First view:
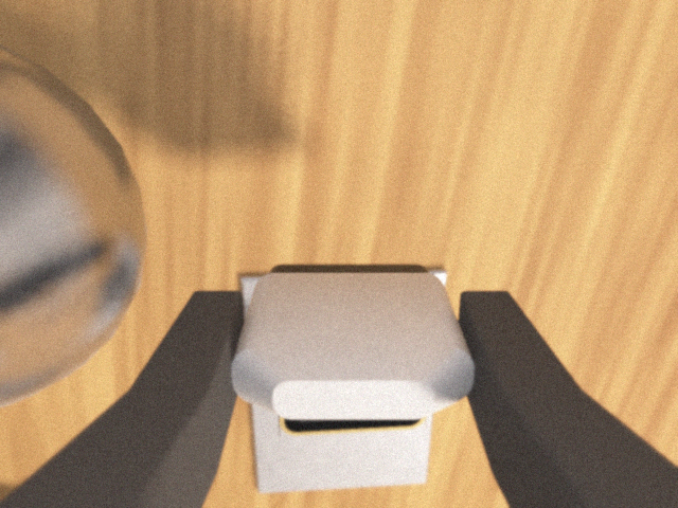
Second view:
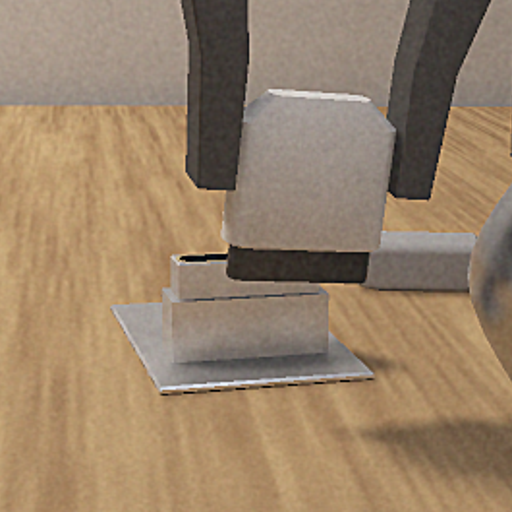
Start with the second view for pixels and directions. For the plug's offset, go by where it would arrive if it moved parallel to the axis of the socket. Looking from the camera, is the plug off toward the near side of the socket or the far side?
Near side

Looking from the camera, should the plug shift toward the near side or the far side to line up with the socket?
Far side

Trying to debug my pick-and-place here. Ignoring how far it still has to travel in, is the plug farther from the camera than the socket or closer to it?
Closer

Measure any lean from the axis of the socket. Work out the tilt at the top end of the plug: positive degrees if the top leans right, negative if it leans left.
+6°

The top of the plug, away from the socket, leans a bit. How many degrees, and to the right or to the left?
6° to the right

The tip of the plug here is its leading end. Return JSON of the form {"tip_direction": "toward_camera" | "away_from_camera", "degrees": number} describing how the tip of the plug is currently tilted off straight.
{"tip_direction": "away_from_camera", "degrees": 4}

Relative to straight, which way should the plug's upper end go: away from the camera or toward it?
Its upper end should go away from the camera.

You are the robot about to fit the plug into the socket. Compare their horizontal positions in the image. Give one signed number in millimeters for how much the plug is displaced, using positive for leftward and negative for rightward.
-12.2 mm

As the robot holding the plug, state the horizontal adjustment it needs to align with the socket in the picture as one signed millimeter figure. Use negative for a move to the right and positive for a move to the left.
+12.2 mm

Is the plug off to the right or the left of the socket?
It's off to the right.
